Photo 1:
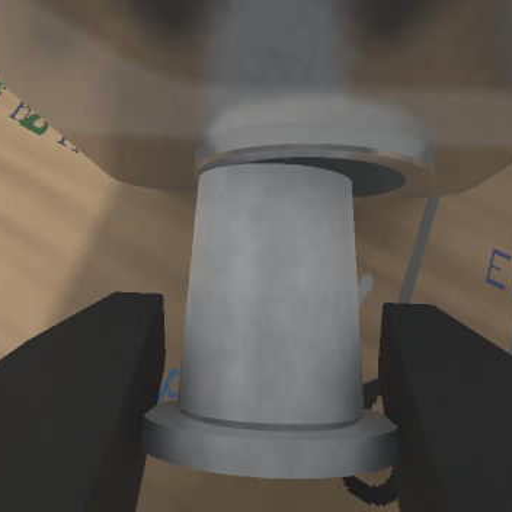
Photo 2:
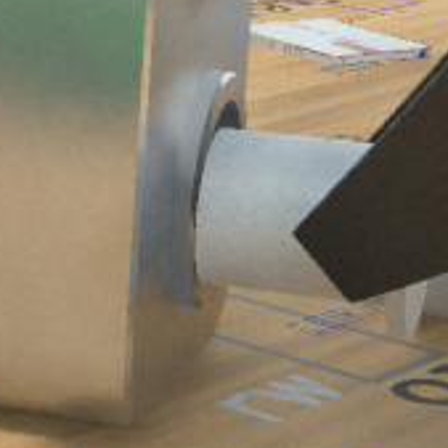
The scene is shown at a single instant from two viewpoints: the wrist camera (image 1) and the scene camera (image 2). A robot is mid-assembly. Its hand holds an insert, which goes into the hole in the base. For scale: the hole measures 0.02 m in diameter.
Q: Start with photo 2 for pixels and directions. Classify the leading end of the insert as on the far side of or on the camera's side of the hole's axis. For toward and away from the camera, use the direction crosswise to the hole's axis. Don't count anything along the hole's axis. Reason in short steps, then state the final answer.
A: Photo 2: leading end at [213, 205], hole at [220, 191]
Photo 1: leading end at [275, 182], hole at [312, 181]
Let g be the gap along the axis, d the offset away from photo 2's camera, and s the offset downward in photo 2
s ≈ 1.6 mm
In photo 2 it looks -0.6 mm out along the axis: 0.98 g + 0.19 d = -0.6
In photo 1 it looks -4.1 mm across the axis (right is positive): 0.95 d - 0.32 s = -4.1
Solving: g = 0.1 mm, d = -3.8 mm
So: camera's side
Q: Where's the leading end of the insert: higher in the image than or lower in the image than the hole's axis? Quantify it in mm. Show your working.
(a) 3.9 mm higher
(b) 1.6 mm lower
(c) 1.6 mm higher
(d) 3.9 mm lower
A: Leading end at [213, 205], hole at [220, 191]
Gap along the axis ≈ 0.2 mm
Pushed straight in, it lands at [212, 205]
Its miss has a component of 15.0 px down in the image
Scale that way ≈ 9.3 px/mm
Offset = 15.0 / 9.3 = 1.6 mm
So: b
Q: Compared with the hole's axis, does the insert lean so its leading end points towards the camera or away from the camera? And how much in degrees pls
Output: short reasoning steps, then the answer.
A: If it were straight, the insert would be seen about 79° from end-on
It's seen about 79° from end-on
Its rear end leans 79 - 79 = 0°
So: 0°
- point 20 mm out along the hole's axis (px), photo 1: [315, 415]
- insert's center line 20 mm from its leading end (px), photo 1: [269, 414]
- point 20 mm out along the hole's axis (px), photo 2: [409, 213]
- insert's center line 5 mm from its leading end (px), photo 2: [260, 211]
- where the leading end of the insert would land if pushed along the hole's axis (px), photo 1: [275, 181]
